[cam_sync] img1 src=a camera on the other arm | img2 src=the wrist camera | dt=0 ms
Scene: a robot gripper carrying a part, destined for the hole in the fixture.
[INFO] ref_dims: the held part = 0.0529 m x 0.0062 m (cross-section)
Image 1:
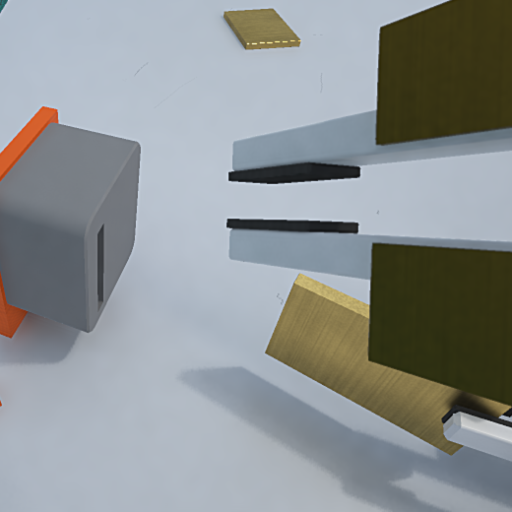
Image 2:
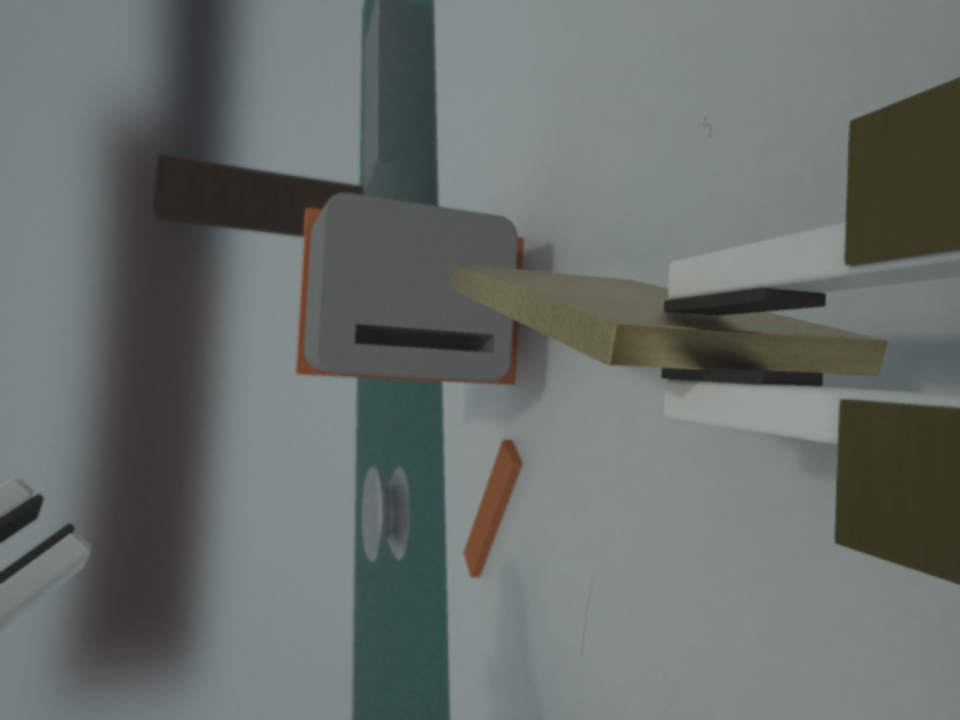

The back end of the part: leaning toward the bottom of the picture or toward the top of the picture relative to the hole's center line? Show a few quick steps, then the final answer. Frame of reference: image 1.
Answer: Leading end at (280, 315)
50 mm back along its center line: (405, 379)
If it were straight, that would be at (409, 356)
The difference has a component of 23.5 px toward the bottom of the picture
At about 2.55 px/mm, that's 23.5 / 2.55 = 9.2 mm
Its back end leans asin(9.2 / 50) = 11° that way, so its leading end points toward the top of the picture
So: down
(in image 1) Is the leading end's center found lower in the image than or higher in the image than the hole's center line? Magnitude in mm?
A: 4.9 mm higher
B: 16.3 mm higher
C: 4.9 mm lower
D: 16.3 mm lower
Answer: A
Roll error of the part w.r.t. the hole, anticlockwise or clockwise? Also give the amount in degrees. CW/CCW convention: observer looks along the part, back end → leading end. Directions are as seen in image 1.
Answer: 1° anticlockwise
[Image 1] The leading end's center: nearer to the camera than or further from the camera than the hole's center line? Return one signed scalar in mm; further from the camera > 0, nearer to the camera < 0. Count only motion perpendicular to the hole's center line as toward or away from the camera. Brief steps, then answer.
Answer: Image 1: leading end at (280, 315), hole at (100, 271)
Image 2: leading end at (545, 283), hole at (427, 339)
Let g be the gap along the axis, d the offset away from image 1's camera, and s the offset downward in image 1
s ≈ -4.9 mm
In image 1 it looks 79.7 mm out along the axis: 0.97 g + 0.24 d = 79.7
In image 2 it looks 32.2 mm out along the axis: 0.27 g + 0.82 d + 0.5 s = 32.2
Solving: g = 78.1 mm, d = 16.6 mm
So: +16.6
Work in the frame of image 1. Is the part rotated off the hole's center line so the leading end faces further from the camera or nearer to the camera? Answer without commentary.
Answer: further
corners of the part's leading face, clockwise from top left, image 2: (452, 263), (633, 280), (629, 301), (449, 287)
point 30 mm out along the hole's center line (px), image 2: (452, 337)
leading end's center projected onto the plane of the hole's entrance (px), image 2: (454, 303)
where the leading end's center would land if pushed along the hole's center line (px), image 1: (111, 263)
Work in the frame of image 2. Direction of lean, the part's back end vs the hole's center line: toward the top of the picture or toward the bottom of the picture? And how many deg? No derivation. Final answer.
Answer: 13° down
